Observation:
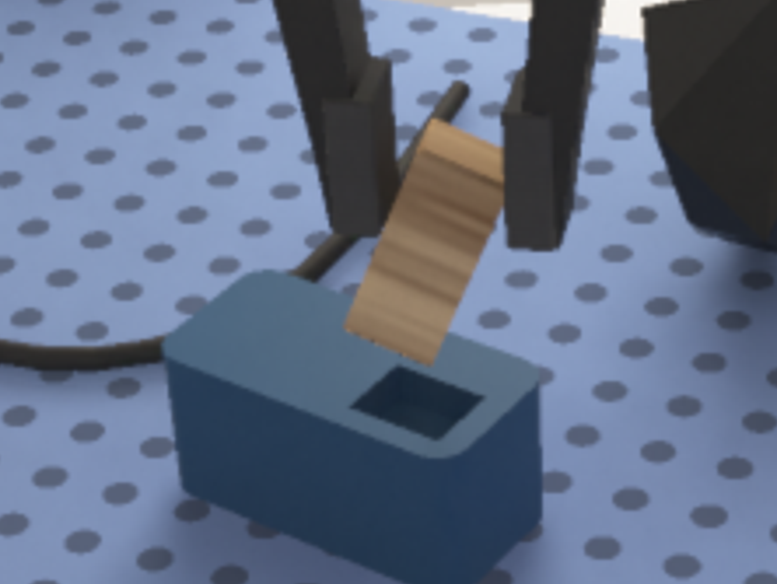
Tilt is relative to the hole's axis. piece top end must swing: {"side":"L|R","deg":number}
{"side":"L","deg":23}
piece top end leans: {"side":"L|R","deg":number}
{"side":"R","deg":23}
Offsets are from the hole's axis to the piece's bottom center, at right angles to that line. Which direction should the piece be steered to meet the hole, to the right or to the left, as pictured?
It should be steered to the right.
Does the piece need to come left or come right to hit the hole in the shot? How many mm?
Right, 4 mm
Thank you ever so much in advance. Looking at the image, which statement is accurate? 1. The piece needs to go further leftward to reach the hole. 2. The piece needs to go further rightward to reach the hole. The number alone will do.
2
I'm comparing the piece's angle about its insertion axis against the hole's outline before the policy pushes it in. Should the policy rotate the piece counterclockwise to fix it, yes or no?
No.
